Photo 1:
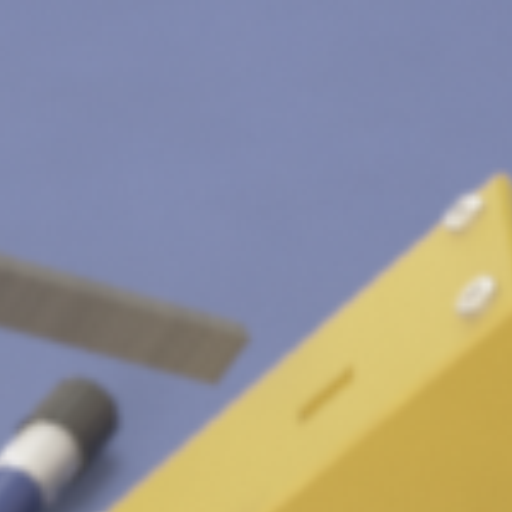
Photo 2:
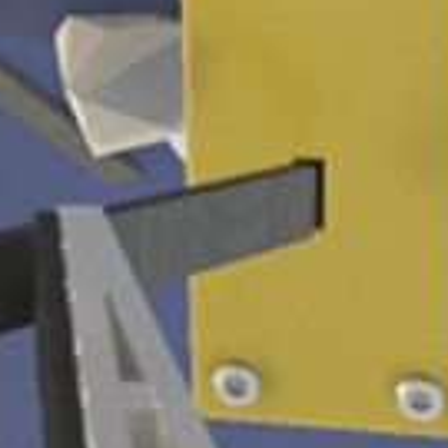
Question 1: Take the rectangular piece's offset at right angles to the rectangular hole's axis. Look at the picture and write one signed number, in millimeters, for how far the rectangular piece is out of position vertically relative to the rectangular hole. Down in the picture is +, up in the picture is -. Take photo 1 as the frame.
+4 mm
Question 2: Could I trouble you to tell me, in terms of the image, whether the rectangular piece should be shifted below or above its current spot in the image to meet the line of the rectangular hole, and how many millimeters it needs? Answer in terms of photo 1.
Above, 4 mm
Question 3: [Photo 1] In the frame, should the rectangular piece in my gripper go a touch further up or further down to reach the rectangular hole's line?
up
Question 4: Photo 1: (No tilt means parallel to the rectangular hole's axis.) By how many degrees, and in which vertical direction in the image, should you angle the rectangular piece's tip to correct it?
21° down
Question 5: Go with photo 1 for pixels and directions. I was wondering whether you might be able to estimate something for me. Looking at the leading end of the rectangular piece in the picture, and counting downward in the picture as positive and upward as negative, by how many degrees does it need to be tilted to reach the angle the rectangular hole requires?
+21°
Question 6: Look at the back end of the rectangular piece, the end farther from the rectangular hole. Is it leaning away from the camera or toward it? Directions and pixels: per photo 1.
Toward it
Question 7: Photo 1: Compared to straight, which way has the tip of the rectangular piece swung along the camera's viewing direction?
Away from the camera
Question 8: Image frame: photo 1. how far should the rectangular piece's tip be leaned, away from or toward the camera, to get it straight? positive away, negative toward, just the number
-19°
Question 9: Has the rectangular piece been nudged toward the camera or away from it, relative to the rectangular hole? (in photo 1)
Away from it
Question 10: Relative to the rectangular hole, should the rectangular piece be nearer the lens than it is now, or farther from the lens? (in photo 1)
Nearer
